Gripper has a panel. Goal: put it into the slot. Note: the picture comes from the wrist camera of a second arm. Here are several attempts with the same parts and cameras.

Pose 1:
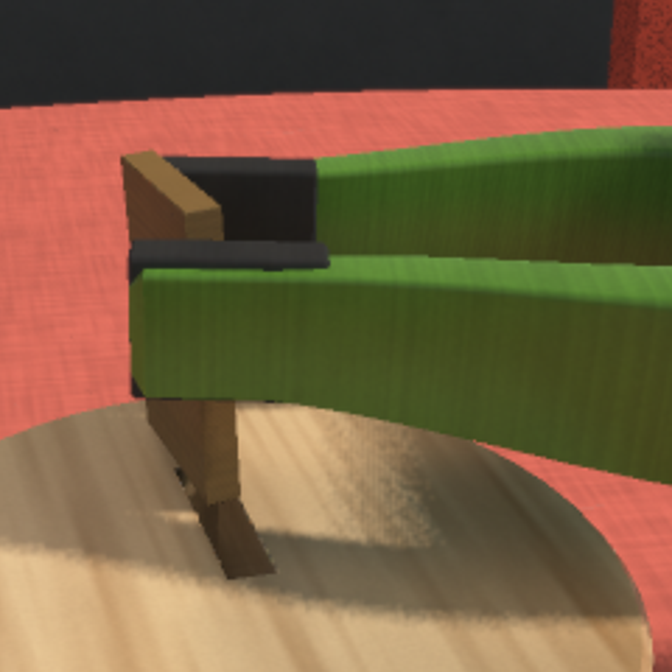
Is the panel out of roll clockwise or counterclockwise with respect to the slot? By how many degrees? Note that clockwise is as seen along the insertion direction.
5° counterclockwise
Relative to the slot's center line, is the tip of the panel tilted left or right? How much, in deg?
4° right
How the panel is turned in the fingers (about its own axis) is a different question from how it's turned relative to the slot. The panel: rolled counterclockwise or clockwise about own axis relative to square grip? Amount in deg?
22° counterclockwise
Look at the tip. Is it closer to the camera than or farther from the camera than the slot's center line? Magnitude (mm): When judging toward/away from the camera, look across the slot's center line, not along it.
14.5 mm farther
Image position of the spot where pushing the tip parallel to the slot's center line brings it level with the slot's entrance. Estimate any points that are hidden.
(192, 463)
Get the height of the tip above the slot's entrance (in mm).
0.8

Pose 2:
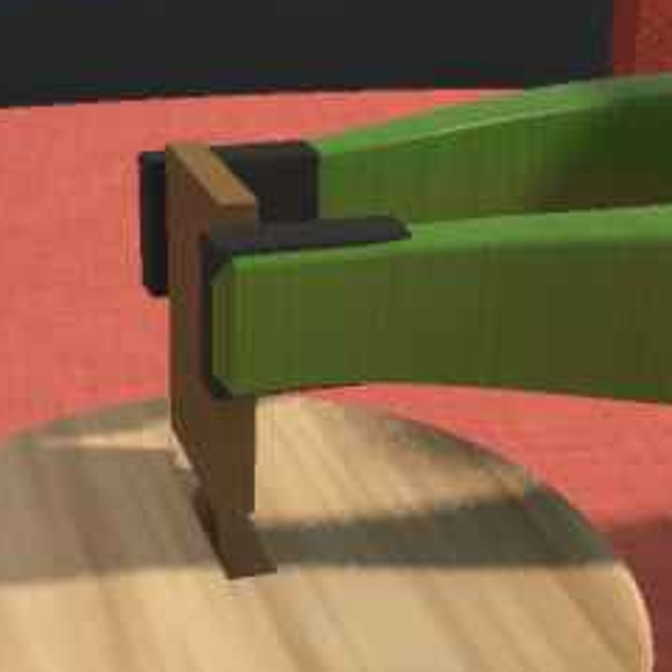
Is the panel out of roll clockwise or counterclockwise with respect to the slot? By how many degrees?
1° clockwise
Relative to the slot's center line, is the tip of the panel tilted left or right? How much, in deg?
1° right
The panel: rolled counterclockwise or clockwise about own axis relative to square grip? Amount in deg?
0°
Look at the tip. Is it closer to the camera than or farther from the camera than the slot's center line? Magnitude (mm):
4.9 mm farther
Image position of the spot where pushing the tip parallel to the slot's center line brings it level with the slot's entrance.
(209, 498)
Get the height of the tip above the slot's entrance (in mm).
5.0

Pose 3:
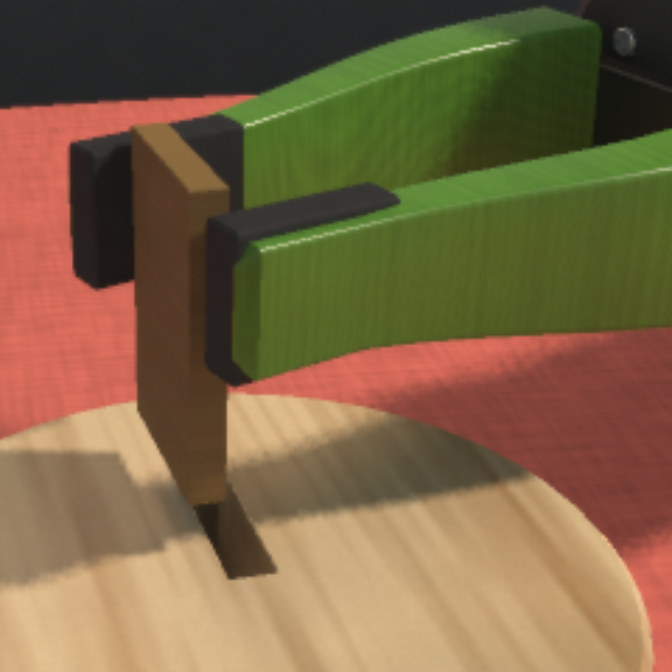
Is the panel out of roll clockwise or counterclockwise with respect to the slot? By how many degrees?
1° counterclockwise
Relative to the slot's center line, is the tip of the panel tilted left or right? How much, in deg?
0°
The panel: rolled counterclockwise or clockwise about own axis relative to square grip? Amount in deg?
16° clockwise
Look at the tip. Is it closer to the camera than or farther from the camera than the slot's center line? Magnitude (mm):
3.7 mm farther
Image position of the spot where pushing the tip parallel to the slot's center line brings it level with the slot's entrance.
(178, 502)
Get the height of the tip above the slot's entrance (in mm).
7.8

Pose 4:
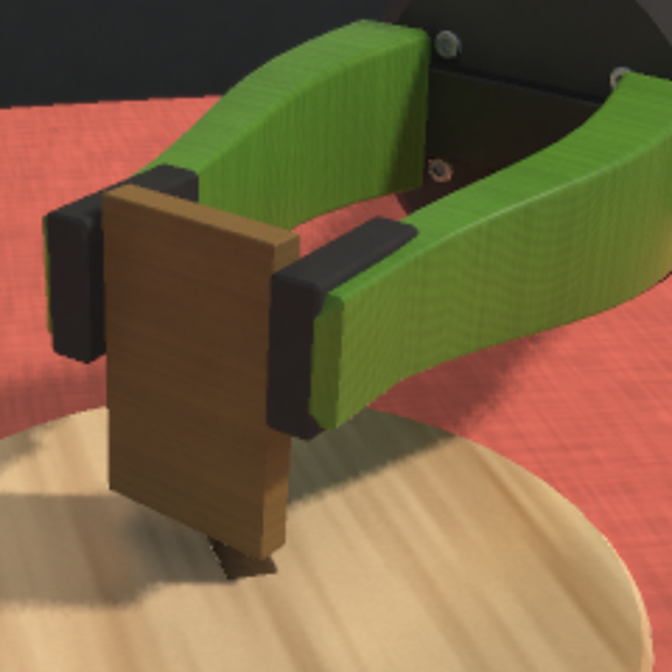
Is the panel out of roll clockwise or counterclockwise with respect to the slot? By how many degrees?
35° counterclockwise
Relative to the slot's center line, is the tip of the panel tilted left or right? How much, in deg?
0°
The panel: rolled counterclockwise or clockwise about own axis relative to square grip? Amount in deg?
4° clockwise
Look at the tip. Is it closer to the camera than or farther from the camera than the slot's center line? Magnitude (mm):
5.3 mm closer
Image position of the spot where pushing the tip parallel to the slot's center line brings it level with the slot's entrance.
(193, 538)
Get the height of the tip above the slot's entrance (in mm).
3.4

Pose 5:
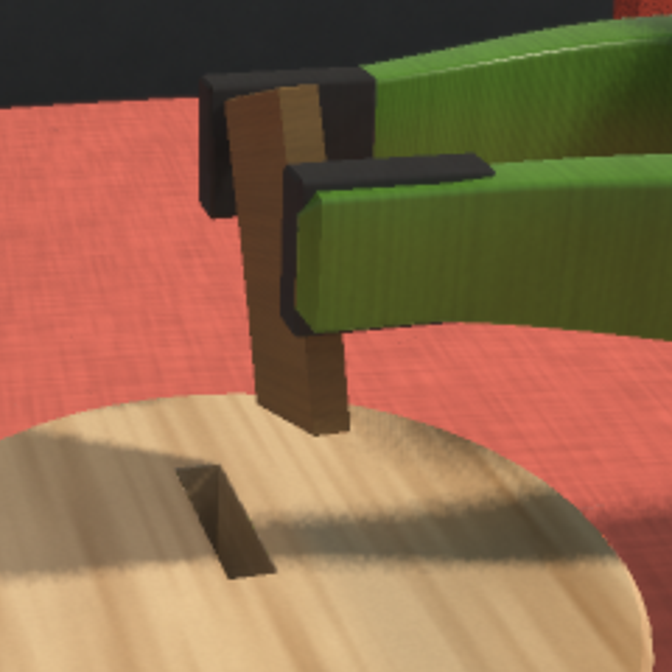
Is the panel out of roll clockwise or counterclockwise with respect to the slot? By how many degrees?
1° clockwise
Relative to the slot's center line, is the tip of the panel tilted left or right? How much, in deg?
7° right
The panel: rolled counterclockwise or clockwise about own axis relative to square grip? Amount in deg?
0°
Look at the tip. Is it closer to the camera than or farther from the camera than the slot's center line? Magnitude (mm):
2.0 mm farther
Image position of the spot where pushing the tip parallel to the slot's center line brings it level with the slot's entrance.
(295, 513)
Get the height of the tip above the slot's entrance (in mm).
15.1

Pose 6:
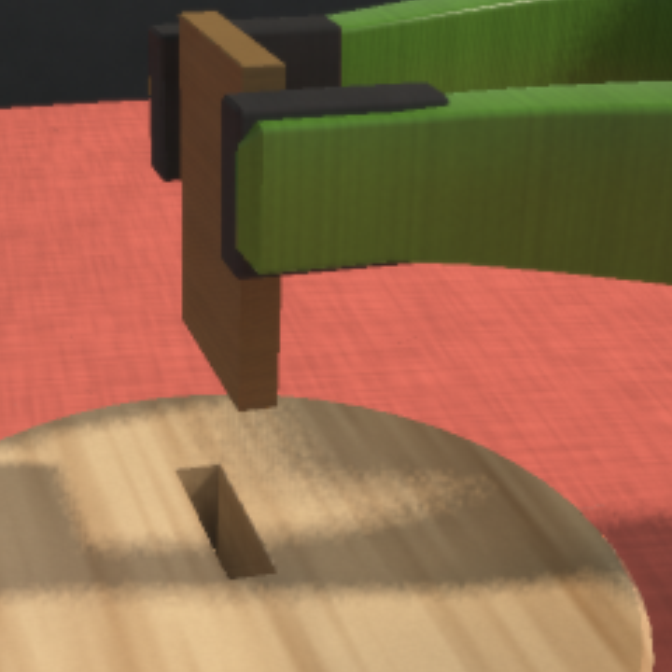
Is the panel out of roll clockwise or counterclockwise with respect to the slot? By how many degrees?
0°
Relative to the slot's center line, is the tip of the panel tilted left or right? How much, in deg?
0°
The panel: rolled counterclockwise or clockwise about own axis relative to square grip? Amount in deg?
0°
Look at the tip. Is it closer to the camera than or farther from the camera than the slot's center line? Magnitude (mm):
0.0 mm
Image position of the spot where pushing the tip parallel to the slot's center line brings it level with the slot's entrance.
(223, 517)
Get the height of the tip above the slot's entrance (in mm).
23.9

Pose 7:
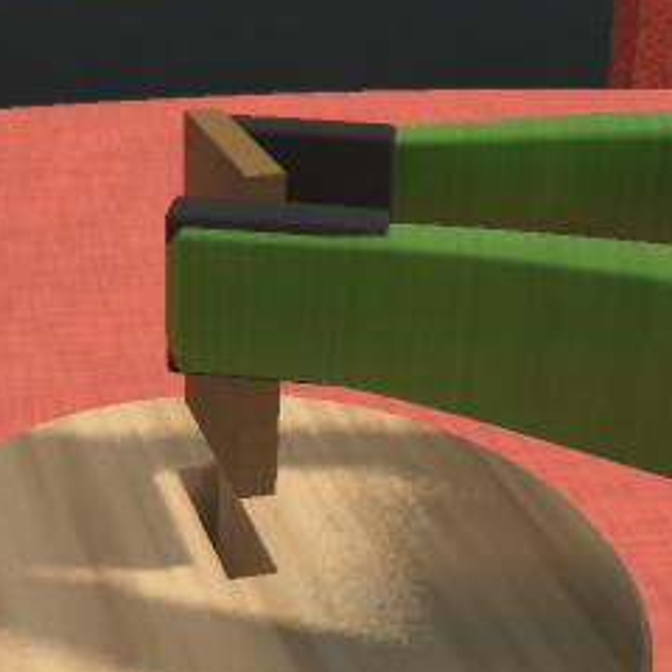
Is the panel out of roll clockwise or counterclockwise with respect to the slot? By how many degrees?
0°
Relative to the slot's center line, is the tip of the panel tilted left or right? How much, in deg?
0°
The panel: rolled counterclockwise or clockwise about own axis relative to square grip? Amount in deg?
24° counterclockwise
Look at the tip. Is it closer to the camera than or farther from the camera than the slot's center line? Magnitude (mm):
0.7 mm farther
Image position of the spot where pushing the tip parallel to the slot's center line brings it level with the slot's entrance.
(226, 514)
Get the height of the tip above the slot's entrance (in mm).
10.9

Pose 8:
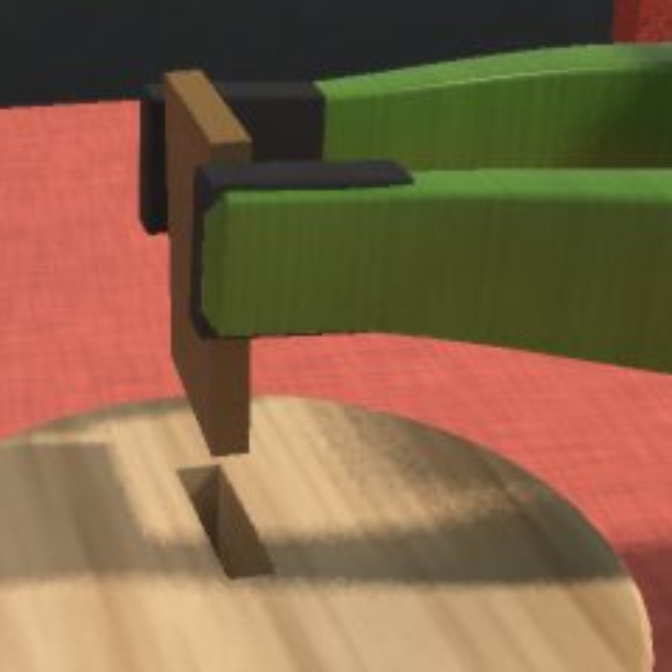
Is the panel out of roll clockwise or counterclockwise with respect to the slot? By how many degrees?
3° clockwise
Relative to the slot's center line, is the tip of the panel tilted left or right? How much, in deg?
1° right
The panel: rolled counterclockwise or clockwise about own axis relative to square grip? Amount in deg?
0°
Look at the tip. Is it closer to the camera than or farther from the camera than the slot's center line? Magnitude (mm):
6.2 mm farther
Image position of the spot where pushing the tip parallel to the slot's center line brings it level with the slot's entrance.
(207, 493)
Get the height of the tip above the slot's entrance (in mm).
14.3
